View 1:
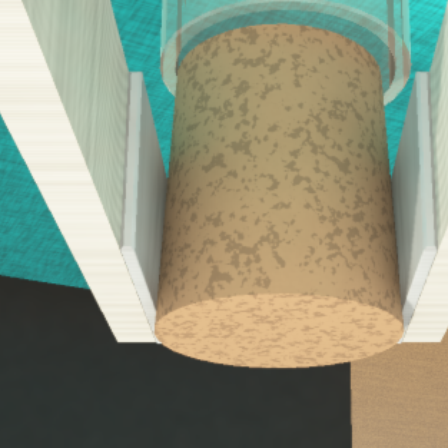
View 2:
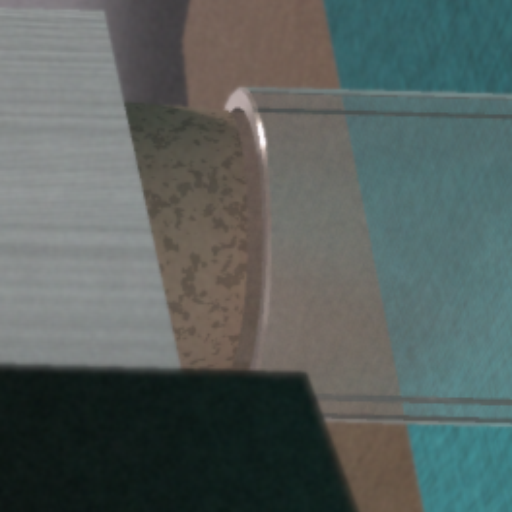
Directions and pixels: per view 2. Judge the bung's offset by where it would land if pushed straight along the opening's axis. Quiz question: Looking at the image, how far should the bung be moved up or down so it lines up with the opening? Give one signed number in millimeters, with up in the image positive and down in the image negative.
-0.9 mm
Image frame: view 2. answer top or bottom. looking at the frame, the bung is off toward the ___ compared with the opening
top
